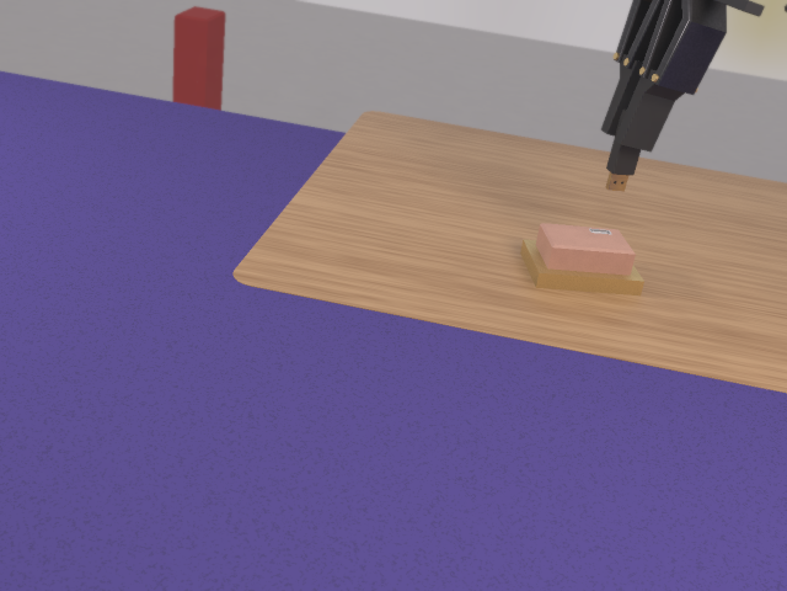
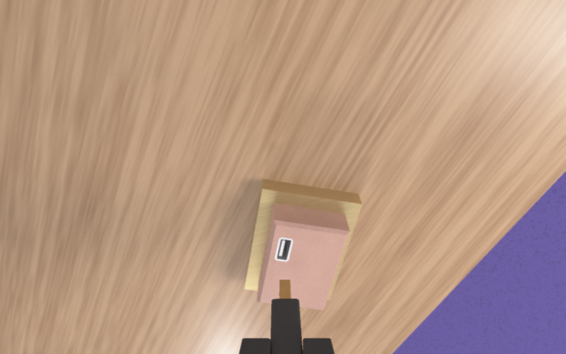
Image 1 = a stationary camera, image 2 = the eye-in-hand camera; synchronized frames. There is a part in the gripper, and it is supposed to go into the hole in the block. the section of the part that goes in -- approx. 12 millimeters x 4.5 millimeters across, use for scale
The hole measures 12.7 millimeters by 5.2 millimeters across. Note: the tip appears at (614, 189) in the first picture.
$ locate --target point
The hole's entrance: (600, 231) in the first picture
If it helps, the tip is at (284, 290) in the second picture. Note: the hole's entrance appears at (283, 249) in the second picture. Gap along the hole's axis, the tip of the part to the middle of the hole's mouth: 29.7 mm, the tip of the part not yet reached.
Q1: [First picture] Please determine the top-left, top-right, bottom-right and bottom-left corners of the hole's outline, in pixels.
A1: (590, 229), (608, 230), (610, 233), (592, 232)
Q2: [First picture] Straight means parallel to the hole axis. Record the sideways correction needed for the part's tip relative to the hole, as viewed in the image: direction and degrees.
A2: Right, 2°
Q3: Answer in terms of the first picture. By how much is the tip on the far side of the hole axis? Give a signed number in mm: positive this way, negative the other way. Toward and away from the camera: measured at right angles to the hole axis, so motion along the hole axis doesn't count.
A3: 1.4
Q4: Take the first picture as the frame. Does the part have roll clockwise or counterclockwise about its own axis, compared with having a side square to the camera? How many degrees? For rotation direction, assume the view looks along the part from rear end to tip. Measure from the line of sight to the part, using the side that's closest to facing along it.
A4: Hard to tell from this view: probably between 12° counterclockwise and 42° counterclockwise. A closer look or another angle would help.
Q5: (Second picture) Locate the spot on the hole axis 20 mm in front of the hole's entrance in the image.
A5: (284, 279)
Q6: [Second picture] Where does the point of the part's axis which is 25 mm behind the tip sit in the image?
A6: (285, 341)
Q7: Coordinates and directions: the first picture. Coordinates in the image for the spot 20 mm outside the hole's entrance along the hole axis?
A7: (607, 203)
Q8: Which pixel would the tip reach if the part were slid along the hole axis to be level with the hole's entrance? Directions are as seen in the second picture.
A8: (284, 244)
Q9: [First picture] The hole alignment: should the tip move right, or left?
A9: Left
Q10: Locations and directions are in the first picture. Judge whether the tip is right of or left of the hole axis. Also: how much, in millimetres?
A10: Right, 2.8 mm
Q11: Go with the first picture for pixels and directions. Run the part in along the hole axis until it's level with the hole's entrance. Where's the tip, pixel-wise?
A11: (604, 231)
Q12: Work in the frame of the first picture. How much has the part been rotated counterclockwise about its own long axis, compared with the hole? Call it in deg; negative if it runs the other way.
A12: 10
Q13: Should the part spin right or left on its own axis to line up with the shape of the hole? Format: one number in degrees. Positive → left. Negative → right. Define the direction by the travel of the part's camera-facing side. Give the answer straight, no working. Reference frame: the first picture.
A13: 10
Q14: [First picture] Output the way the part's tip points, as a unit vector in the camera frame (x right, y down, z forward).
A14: [-0.16, 0.88, 0.44]
